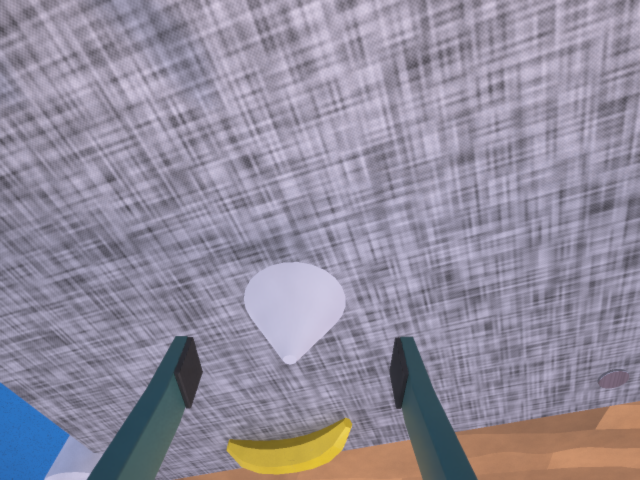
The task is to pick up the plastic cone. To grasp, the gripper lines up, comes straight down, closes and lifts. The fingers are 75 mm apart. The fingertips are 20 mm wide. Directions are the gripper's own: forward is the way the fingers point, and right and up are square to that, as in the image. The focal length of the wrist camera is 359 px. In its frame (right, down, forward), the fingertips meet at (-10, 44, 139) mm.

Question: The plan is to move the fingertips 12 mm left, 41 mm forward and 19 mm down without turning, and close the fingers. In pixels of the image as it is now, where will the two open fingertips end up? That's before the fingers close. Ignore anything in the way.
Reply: (204, 313) and (350, 313)

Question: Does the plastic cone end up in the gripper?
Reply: No.
